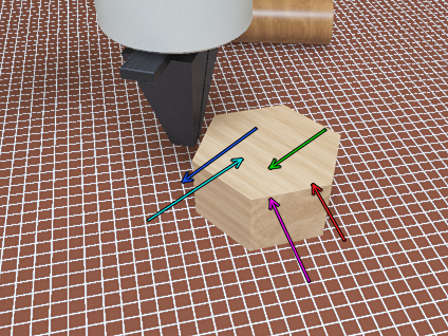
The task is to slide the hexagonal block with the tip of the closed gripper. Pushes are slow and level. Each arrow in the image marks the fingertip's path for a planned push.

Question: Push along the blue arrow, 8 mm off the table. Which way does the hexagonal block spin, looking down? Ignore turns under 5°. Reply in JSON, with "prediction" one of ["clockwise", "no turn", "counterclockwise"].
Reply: {"prediction": "counterclockwise"}
